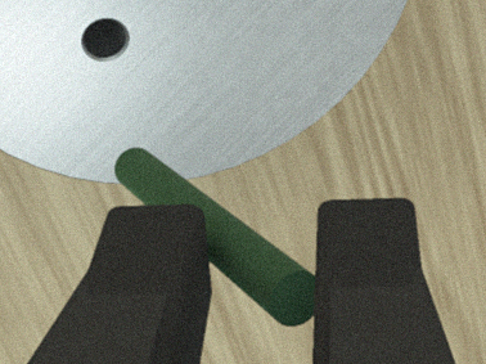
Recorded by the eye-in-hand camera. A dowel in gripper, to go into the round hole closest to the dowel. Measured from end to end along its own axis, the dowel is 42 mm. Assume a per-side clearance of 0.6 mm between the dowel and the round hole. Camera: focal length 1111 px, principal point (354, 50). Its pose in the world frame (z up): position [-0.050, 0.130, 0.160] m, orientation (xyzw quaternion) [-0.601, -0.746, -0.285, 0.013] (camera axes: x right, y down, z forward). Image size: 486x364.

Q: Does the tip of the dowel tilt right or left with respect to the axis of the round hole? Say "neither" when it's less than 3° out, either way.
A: Left
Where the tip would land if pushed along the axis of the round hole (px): (89, 53)
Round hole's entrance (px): (105, 39)
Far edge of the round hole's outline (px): (112, 57)
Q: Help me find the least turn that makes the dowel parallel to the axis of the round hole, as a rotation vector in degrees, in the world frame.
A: [4, 16, 0]
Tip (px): (134, 167)
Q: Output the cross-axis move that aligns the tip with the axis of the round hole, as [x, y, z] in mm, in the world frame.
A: [-2.2, 1.7, 0.0]
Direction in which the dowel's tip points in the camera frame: [-0.48, -0.16, 0.86]
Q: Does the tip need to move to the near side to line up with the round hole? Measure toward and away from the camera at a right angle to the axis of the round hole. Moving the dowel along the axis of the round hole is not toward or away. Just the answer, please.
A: Yes
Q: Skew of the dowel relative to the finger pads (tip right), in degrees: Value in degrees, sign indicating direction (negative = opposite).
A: -28
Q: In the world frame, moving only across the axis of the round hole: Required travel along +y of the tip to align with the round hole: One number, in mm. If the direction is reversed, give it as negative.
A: 2
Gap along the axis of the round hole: 31 mm
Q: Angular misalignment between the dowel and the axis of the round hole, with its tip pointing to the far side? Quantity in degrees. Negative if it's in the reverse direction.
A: 11
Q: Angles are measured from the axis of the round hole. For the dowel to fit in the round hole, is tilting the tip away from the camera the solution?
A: No
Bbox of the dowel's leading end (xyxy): [114, 147, 154, 187]
